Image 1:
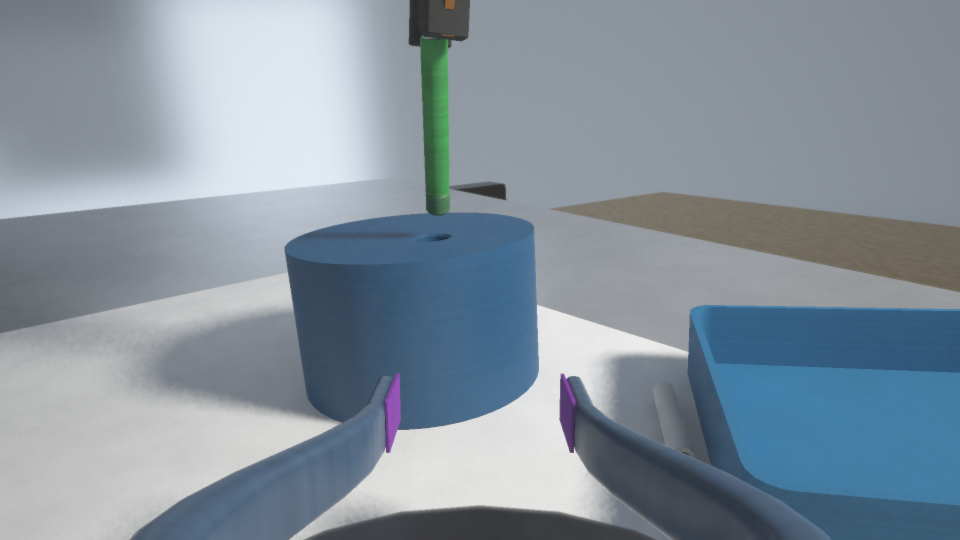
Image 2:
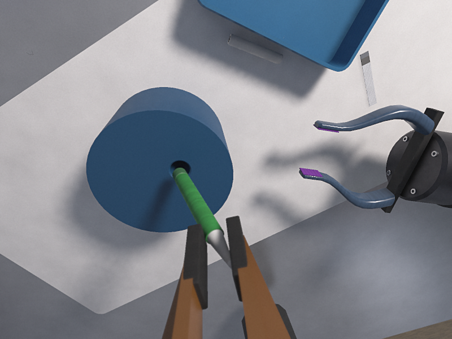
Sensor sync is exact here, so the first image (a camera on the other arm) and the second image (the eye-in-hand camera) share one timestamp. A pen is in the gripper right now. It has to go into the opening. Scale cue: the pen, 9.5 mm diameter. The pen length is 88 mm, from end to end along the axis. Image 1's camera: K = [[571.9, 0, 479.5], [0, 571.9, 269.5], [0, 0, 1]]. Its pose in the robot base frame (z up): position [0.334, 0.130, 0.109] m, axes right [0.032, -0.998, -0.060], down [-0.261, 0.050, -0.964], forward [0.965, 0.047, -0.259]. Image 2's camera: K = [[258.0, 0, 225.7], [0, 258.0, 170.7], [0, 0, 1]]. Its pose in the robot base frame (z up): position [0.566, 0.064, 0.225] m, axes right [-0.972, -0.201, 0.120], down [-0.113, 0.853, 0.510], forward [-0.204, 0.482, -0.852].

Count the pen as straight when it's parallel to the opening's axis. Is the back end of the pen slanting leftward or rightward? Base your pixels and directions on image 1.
It slants rightward.
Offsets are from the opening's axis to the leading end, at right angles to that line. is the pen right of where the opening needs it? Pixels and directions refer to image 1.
yes
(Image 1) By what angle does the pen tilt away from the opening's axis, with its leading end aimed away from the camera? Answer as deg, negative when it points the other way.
17.0
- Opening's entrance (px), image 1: x=431, y=237
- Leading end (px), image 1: x=438, y=211
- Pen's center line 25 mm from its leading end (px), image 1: x=436, y=151
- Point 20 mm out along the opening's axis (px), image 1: x=427, y=187
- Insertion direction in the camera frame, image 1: [0.06, 0.96, 0.26]
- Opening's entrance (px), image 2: x=179, y=170
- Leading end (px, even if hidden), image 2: x=178, y=173
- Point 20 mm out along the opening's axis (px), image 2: x=178, y=185
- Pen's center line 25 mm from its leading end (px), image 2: x=189, y=192
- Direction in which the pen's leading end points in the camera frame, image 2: [-0.41, -0.45, 0.80]
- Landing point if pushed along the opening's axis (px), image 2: x=179, y=165
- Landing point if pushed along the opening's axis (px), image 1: x=440, y=236
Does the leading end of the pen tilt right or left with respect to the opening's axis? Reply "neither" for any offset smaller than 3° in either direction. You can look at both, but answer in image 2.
Left
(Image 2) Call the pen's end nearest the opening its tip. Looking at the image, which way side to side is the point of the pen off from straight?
Left
